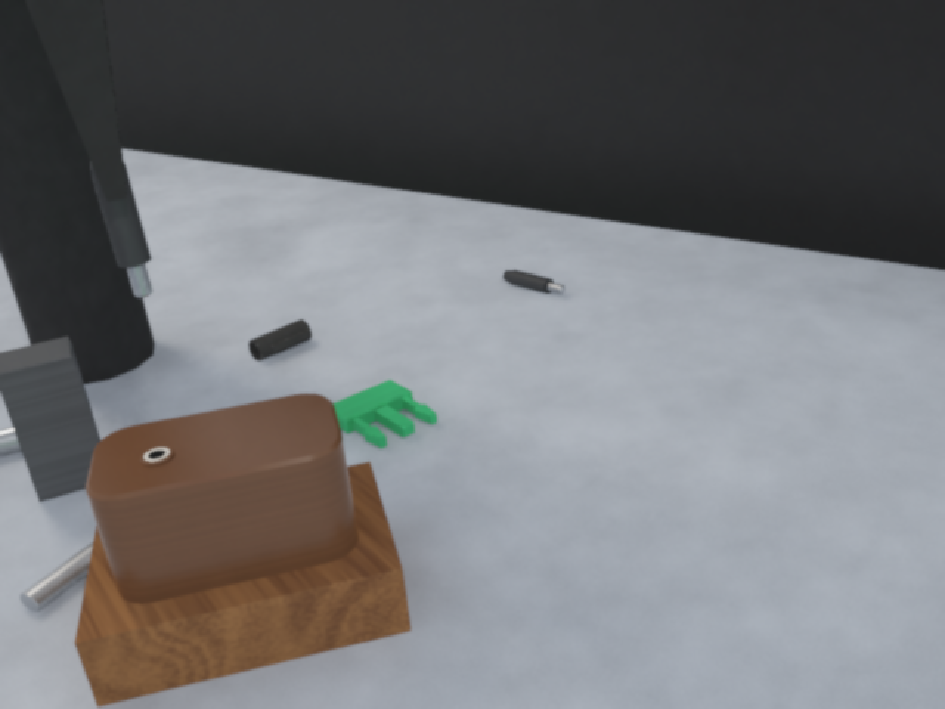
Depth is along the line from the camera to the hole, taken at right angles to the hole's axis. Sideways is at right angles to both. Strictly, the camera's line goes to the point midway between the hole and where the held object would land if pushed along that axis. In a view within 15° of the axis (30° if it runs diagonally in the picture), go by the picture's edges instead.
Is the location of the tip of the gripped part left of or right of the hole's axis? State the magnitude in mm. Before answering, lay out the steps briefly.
Lower end at [144, 295], hole at [156, 454]
Gap along the axis ≈ 52.8 mm
Pushed straight in, it lands at [182, 442]
Its miss has a component of 28.0 px right
Scale that way ≈ 3.21 px/mm
Offset = 28.0 / 3.21 = 8.7 mm
So: 8.7 mm right
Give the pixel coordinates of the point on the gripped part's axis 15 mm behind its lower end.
[131, 249]
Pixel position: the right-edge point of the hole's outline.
[165, 451]
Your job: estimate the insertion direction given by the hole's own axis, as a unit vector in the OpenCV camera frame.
[0.09, 0.89, 0.44]
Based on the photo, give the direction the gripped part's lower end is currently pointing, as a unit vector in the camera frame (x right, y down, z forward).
[0.11, 0.89, 0.45]
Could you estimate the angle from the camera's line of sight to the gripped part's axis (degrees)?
71
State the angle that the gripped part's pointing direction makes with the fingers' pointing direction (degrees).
2
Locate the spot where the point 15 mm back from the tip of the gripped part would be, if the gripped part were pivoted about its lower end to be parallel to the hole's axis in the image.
[132, 249]
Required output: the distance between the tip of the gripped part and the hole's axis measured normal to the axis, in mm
9.3
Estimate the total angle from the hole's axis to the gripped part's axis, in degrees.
1
